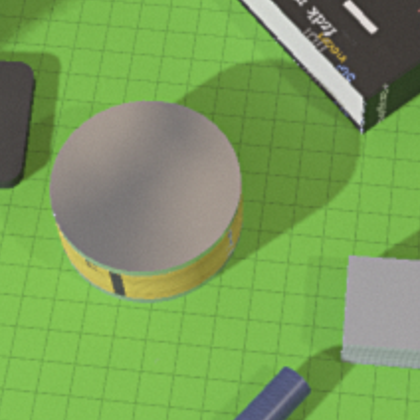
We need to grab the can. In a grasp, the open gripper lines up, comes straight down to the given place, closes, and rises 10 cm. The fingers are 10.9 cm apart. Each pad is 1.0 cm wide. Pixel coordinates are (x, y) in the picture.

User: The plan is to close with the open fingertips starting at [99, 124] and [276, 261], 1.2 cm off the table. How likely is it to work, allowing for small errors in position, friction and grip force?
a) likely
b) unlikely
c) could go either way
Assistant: a
